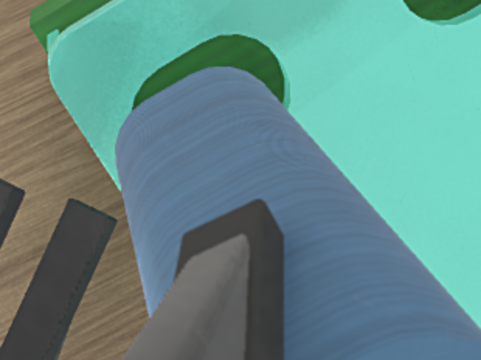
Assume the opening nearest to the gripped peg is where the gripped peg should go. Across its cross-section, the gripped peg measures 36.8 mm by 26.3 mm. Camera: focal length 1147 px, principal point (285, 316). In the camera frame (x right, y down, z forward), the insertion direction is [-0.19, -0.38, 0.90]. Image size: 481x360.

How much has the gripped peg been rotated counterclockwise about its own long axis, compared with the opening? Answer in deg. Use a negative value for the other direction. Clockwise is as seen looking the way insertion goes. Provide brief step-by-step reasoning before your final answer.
Across its tip, its midline runs from (124, 183) to (273, 98)
Matched to the opening, that would run from (125, 185) to (272, 96)
So it's rolled about 1° clockwise
So: -1
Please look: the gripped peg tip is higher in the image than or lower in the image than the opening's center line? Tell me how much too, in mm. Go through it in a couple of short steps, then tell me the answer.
Tip at (198, 141), opening at (211, 107)
Gap along the axis ≈ 18.8 mm
Pushed straight in, it lands at (188, 121)
Its miss has a component of 12.3 px down in the image
Scale that way ≈ 4.37 px/mm
Offset = 12.3 / 4.37 = 2.8 mm
So: Lower, 2.8 mm
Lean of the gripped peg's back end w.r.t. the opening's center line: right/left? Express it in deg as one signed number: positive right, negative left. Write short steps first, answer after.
Tip at (198, 141)
50 mm back along its center line: (234, 211)
If it were straight, that would be at (234, 211)
The difference has a component of 0.0 px left
At about 5.74 px/mm, that's 0.0 / 5.74 = 0.0 mm
Its back end leans asin(0.0 / 50) = 0° that way
So: 0
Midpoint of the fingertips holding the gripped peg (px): (293, 339)
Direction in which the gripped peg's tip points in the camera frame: [-0.19, -0.38, 0.90]
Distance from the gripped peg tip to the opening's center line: 6.0 mm
